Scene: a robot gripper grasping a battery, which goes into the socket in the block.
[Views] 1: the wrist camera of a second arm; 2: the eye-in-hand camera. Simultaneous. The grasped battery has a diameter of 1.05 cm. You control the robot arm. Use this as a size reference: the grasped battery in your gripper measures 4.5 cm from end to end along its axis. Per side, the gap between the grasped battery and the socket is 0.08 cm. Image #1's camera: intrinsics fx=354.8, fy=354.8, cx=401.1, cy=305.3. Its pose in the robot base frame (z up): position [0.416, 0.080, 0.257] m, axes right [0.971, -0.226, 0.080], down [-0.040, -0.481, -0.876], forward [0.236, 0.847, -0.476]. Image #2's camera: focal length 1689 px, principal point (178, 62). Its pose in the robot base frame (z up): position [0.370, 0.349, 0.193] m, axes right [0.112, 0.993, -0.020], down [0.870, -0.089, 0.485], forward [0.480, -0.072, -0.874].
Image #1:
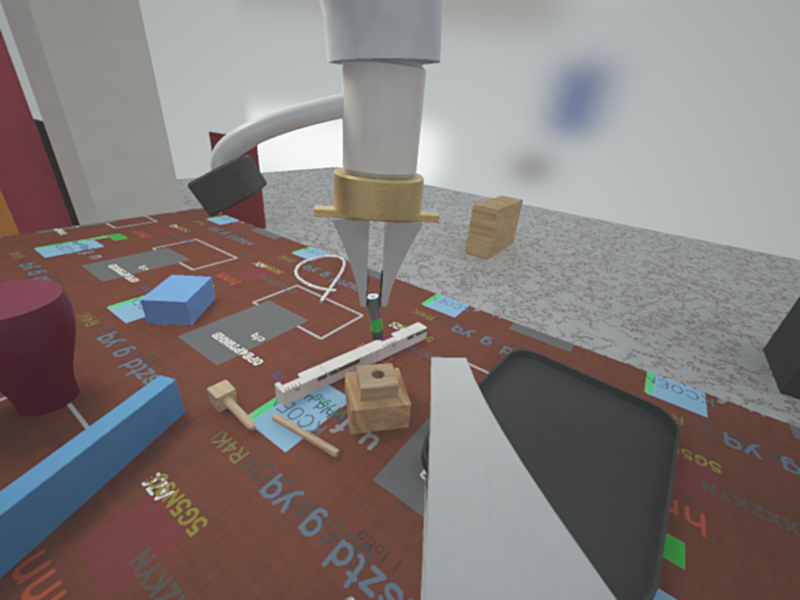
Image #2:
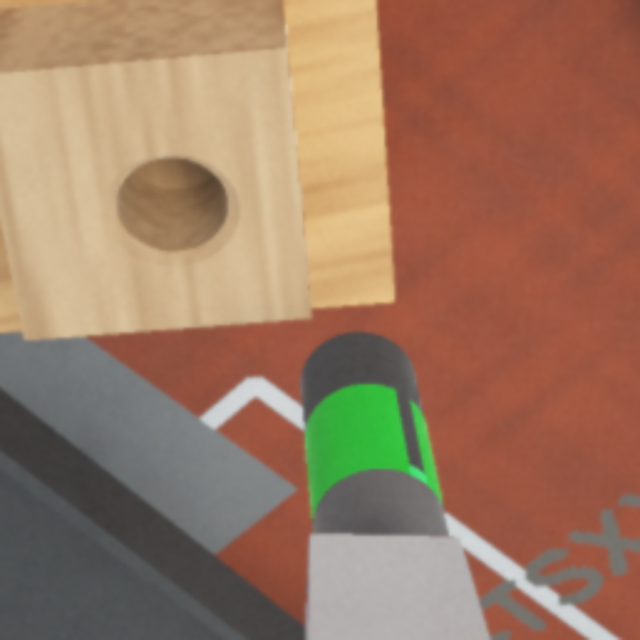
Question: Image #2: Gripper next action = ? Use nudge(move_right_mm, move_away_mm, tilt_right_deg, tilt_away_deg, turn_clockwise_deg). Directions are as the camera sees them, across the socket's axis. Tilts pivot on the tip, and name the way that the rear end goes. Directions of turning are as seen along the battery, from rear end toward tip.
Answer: nudge(-17.6, -0.2, 0, 9, 0)
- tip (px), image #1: (378, 337)
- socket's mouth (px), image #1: (378, 373)
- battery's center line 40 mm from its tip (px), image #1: (373, 300)
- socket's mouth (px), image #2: (172, 211)
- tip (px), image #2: (357, 380)
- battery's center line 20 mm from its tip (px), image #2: (376, 509)
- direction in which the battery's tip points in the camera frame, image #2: [0.02, -0.34, 0.94]
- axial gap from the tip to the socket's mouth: 28.1 mm
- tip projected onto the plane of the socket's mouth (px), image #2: (338, 207)
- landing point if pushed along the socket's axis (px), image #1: (376, 361)
